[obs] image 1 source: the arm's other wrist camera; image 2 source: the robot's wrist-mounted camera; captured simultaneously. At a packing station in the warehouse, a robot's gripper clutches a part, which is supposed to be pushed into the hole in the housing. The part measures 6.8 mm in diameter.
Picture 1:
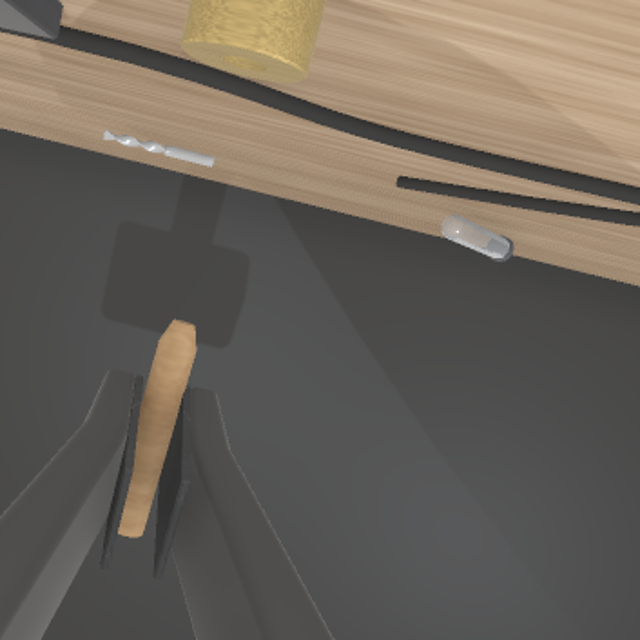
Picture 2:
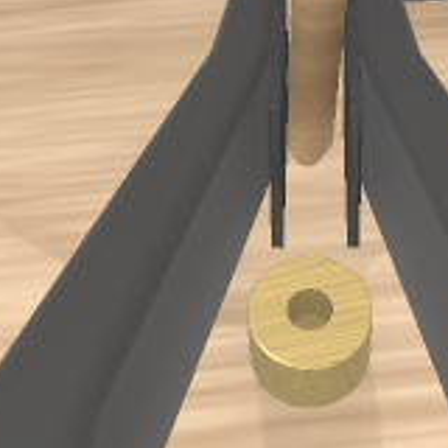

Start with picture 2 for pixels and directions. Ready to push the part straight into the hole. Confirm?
No. Swing the part's tail end 3° left, pivoting on its tip. Then guide it straight in.
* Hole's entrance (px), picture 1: x=243, y=63
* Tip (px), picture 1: x=184, y=322
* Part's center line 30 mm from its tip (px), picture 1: x=139, y=480
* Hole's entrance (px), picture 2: x=309, y=309
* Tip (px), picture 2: x=307, y=155
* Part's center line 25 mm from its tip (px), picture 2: x=316, y=36
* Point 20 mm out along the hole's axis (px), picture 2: x=309, y=243
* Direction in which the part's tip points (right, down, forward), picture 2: [-0.05, 0.69, 0.72]
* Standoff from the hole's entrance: 42 mm
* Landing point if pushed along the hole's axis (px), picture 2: x=308, y=307
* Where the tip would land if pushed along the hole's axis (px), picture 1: x=244, y=64
